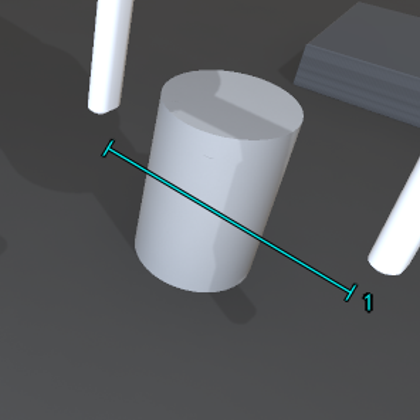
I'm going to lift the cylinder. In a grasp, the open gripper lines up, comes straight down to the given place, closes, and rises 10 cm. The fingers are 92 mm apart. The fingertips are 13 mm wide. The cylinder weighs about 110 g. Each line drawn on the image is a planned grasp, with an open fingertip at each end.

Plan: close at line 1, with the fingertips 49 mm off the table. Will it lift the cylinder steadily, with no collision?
No.
